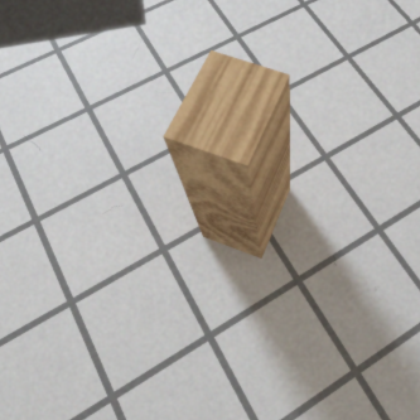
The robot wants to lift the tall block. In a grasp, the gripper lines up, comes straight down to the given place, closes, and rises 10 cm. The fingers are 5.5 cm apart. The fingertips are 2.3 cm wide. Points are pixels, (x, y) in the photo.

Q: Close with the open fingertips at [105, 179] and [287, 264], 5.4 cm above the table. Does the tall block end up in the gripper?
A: No
